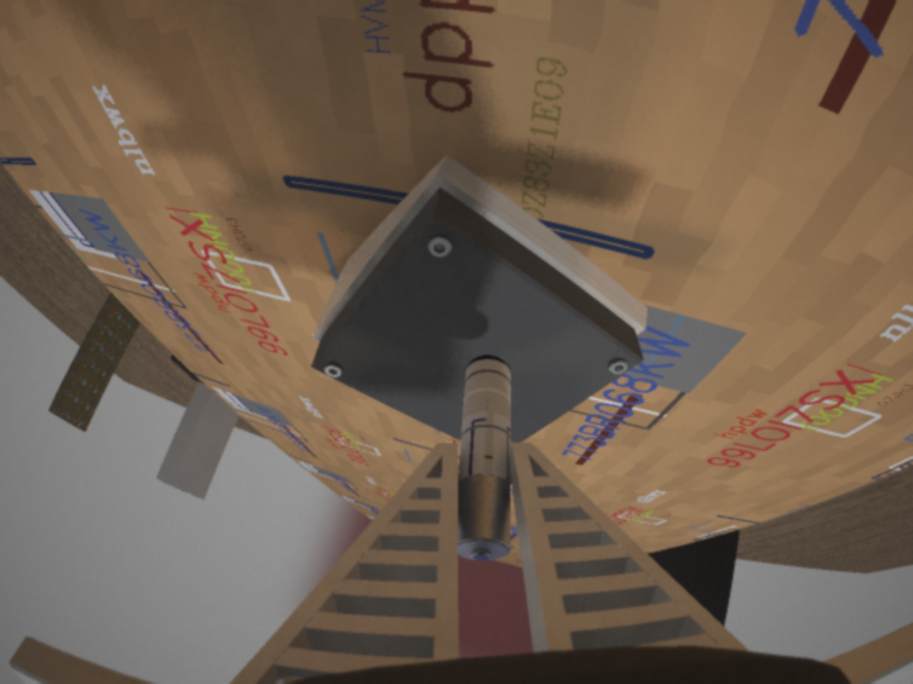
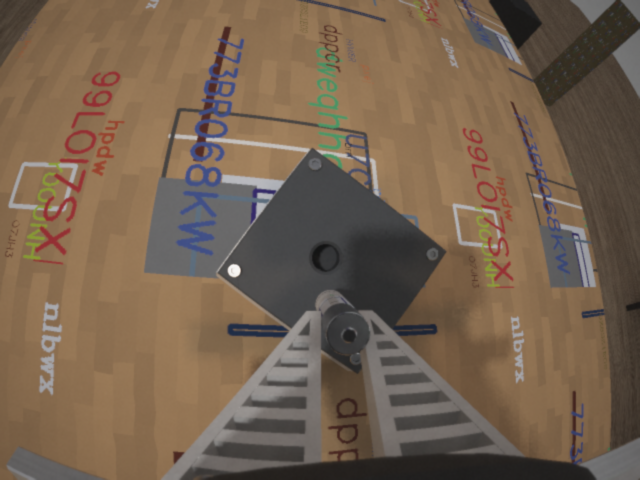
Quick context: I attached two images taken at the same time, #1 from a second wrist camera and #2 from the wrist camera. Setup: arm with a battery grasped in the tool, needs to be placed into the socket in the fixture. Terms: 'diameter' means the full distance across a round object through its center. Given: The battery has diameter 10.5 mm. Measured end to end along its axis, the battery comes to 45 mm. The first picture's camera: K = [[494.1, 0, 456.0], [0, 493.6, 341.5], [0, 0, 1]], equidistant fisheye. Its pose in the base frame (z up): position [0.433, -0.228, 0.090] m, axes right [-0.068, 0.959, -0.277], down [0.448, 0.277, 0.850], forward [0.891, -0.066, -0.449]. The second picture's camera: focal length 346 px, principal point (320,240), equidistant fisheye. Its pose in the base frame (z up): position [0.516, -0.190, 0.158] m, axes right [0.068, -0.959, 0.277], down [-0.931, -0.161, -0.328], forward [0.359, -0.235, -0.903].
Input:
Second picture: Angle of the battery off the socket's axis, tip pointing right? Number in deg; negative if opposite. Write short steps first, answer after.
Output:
Tip at (330,304)
30 mm back along its center line: (340,321)
If it were straight, that would be at (339,321)
The difference has a component of 0.9 px right
At about 3.69 px/mm, that's 0.9 / 3.69 = 0.2 mm
Its tail end leans asin(0.2 / 30) = 0° that way
Answer: 0
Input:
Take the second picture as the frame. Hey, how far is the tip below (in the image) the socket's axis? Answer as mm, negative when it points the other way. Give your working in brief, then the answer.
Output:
Tip at (330,304), socket at (326,257)
Gap along the axis ≈ 15.4 mm
Pushed straight in, it lands at (326,298)
Its miss has a component of 40.5 px down in the image
Scale that way ≈ 2.51 px/mm
Offset = 40.5 / 2.51 = 16.1 mm
Answer: 16.1
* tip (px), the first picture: (488,373)
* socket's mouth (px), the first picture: (487,371)
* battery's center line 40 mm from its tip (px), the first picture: (482,531)
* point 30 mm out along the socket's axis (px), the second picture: (333,259)
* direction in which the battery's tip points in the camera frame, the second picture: [-0.07, 0.03, 1.00]
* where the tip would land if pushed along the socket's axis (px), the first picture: (488,329)
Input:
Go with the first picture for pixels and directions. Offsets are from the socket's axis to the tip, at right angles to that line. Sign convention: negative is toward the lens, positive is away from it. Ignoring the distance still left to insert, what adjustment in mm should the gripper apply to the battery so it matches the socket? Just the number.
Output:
16.2
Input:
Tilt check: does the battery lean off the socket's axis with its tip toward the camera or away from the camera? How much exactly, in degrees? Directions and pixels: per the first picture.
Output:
0 degrees
